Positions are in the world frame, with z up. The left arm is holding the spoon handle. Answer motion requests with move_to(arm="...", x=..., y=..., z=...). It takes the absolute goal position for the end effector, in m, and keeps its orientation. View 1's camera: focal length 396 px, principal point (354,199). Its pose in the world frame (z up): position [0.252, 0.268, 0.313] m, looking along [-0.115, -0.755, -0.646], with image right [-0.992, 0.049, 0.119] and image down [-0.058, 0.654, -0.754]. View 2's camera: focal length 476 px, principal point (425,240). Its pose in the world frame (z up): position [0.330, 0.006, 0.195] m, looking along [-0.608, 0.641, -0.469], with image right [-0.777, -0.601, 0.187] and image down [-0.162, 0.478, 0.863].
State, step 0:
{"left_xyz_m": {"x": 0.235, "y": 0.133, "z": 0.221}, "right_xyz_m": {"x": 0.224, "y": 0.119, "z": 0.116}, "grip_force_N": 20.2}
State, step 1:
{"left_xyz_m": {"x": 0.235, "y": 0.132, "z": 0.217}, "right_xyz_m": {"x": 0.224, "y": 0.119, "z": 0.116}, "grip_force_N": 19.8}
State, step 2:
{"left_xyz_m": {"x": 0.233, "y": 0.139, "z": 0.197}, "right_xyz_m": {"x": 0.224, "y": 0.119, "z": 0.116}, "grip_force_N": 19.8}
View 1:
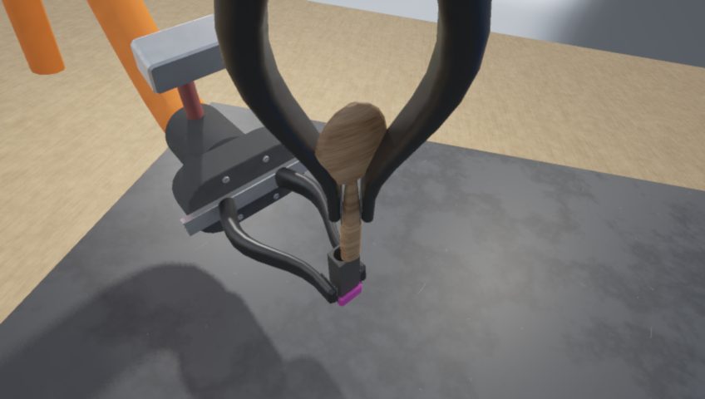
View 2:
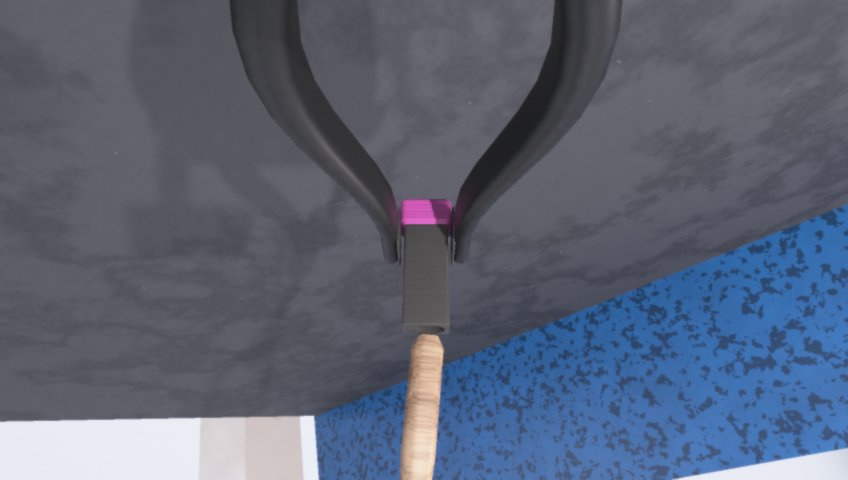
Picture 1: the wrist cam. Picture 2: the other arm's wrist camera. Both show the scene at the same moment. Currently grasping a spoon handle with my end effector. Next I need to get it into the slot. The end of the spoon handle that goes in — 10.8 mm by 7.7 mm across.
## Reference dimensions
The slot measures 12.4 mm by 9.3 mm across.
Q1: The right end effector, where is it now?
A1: {"x": 0.224, "y": 0.119, "z": 0.116}
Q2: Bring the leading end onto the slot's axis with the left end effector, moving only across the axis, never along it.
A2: move_to(arm="left", x=0.237, y=0.136, z=0.197)
